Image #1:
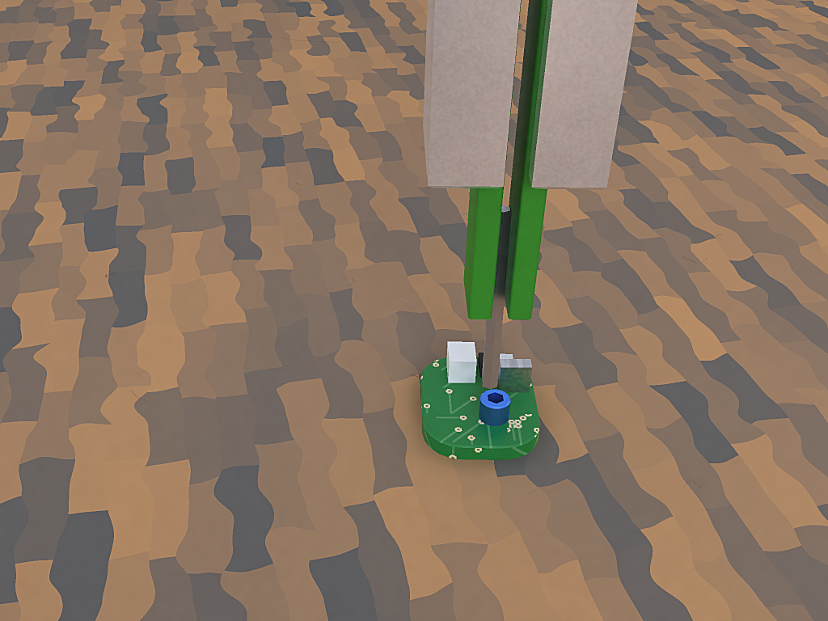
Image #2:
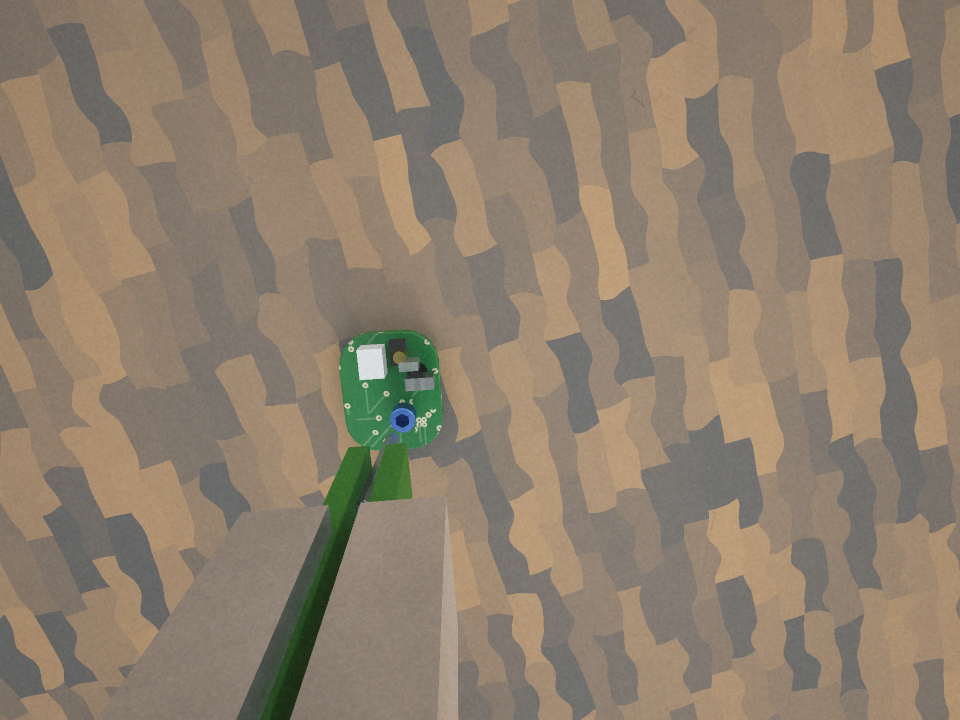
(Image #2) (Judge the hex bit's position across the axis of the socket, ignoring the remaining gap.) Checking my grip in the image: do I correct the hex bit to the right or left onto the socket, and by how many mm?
Right, 1.1 mm
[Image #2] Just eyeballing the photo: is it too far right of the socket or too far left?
It's too far left.
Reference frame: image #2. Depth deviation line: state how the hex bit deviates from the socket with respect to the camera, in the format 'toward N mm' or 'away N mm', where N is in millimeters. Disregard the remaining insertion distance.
away 3.8 mm
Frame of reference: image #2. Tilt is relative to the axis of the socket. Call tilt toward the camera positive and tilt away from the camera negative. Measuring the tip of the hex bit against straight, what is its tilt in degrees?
-3°
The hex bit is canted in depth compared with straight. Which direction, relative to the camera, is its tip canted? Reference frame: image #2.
Away from the camera
